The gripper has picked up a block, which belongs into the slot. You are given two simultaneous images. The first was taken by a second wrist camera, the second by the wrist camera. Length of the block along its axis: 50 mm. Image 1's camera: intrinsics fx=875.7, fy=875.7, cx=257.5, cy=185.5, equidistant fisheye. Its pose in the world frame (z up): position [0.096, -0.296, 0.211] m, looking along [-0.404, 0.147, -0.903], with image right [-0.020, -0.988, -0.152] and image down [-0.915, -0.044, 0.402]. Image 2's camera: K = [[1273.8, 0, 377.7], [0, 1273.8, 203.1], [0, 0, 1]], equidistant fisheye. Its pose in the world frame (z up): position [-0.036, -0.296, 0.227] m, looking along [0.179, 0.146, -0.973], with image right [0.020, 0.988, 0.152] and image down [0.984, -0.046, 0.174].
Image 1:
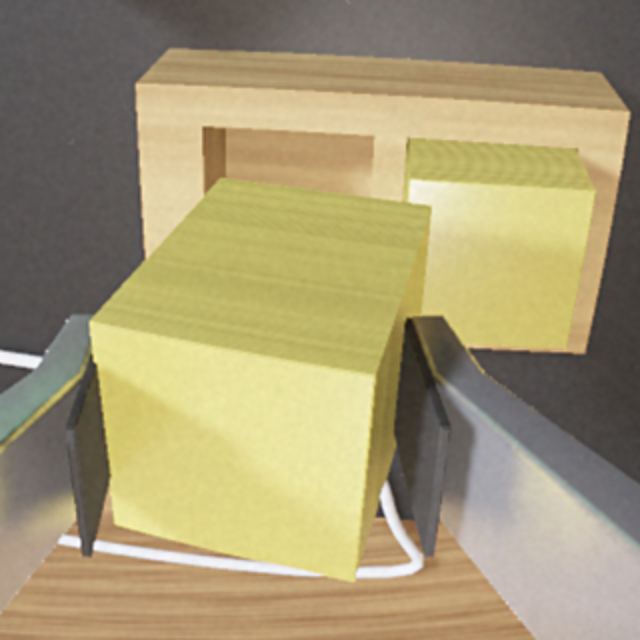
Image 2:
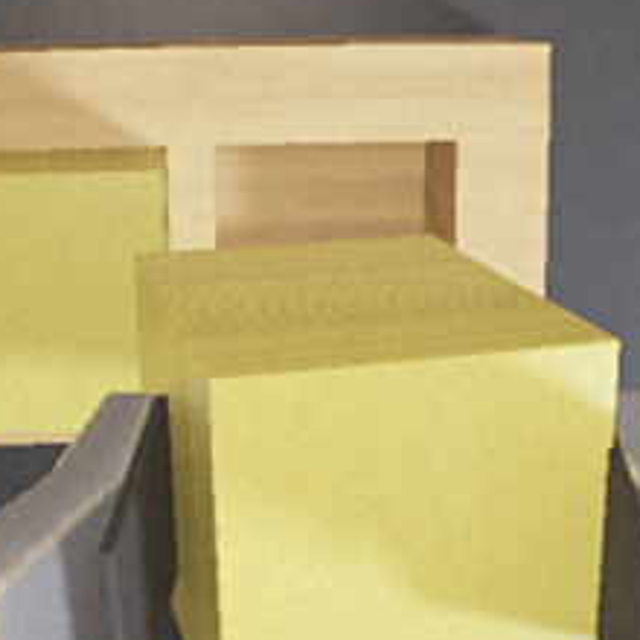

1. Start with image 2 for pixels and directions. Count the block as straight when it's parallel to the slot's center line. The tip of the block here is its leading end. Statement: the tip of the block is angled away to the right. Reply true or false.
false
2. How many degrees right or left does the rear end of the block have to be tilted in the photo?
9.1° left.
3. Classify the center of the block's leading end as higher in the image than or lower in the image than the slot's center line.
Lower
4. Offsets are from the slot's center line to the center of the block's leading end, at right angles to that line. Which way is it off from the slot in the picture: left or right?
Left
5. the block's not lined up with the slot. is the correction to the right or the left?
to the right
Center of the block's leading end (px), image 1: [320, 285]
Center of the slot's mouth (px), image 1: [286, 209]
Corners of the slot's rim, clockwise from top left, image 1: [201, 125], [374, 135], [365, 287], [205, 275]
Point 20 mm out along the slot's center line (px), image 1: [274, 249]
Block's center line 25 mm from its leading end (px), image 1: [281, 360]
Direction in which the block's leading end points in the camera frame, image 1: [0.31, -0.38, 0.87]
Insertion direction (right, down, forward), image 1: [0.15, -0.40, 0.90]
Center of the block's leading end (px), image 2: [288, 388]
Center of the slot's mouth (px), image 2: [337, 262]
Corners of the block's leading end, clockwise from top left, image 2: [133, 252], [429, 233], [426, 506], [148, 539]
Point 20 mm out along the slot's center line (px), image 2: [354, 293]
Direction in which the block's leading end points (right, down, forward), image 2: [-0.31, -0.17, 0.94]
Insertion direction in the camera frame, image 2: [-0.15, -0.17, 0.97]
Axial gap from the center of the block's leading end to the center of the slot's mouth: 43.7 mm
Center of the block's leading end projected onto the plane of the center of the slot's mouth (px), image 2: [265, 302]
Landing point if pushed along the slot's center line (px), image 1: [337, 188]
